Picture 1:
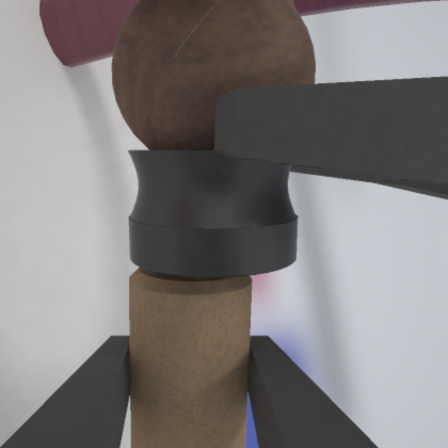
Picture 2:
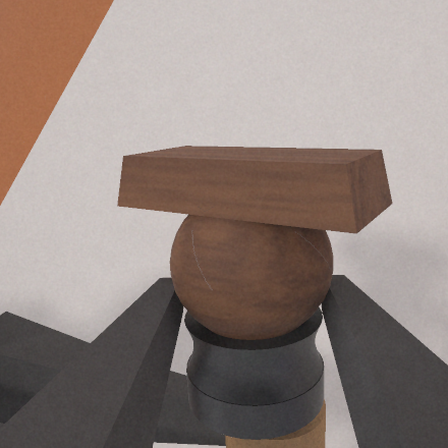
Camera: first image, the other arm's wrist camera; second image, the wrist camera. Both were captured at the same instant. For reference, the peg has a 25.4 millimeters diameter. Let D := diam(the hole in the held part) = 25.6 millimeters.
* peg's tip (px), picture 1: [190, 268]
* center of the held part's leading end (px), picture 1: [212, 256]
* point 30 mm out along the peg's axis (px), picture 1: [193, 117]
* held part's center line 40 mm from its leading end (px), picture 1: [212, 38]
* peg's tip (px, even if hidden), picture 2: [274, 395]
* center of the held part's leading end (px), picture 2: [255, 392]
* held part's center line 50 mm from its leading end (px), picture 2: [248, 189]
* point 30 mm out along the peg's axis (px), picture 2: [273, 284]
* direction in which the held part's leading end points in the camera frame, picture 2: [0.04, 0.98, 0.22]
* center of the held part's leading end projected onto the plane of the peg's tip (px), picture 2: [256, 404]
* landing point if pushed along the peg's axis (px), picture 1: [212, 272]
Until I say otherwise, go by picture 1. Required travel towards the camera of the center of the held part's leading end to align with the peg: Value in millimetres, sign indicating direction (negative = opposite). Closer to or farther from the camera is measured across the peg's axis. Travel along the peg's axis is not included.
-3.6
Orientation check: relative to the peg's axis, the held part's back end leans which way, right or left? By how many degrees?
left, 1°
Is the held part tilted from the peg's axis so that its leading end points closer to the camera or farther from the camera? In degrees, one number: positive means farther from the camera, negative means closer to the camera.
+1
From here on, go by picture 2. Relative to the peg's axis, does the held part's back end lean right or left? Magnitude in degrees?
left, 1°
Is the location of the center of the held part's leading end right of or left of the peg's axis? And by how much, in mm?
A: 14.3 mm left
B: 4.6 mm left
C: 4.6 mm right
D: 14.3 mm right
B
